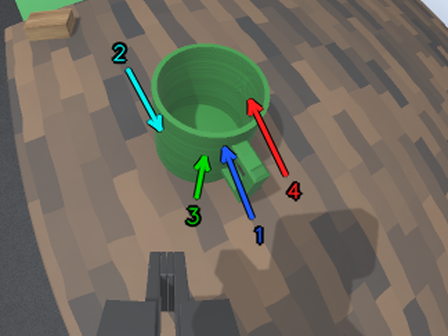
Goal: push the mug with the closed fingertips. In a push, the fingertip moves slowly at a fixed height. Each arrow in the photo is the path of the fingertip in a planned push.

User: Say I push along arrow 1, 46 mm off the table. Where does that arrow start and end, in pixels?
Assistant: From (251, 217) to (224, 148)

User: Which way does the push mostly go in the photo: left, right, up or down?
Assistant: up

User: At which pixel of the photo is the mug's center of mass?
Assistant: (208, 127)

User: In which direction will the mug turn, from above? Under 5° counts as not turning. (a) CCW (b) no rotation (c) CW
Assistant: b
